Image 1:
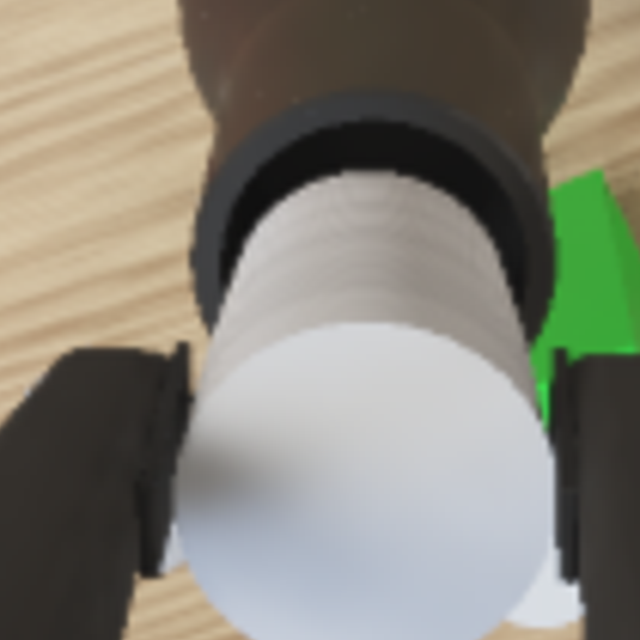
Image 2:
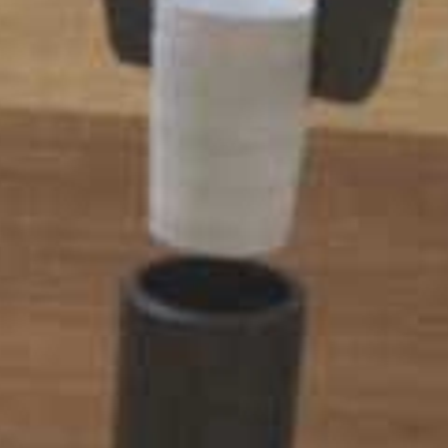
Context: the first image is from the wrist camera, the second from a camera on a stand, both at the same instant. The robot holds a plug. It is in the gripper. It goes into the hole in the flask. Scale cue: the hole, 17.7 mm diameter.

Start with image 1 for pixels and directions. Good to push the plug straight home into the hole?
Yes. It's lined up and straight, so push it straight in.
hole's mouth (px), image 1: (373, 267)
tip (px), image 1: (369, 302)
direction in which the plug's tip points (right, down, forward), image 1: [-0.03, -0.33, 0.94]
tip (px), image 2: (219, 230)
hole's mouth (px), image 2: (215, 285)
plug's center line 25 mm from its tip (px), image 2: (238, 8)
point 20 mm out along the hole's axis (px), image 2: (228, 112)
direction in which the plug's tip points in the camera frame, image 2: [-0.07, 0.89, 0.46]
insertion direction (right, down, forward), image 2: [-0.06, 0.89, 0.45]
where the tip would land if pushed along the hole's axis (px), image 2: (215, 284)
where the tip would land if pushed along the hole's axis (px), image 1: (371, 262)
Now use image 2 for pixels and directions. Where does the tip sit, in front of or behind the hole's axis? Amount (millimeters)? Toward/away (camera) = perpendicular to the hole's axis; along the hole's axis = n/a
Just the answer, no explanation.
0 mm
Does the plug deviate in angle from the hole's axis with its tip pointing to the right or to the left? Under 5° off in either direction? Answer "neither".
neither
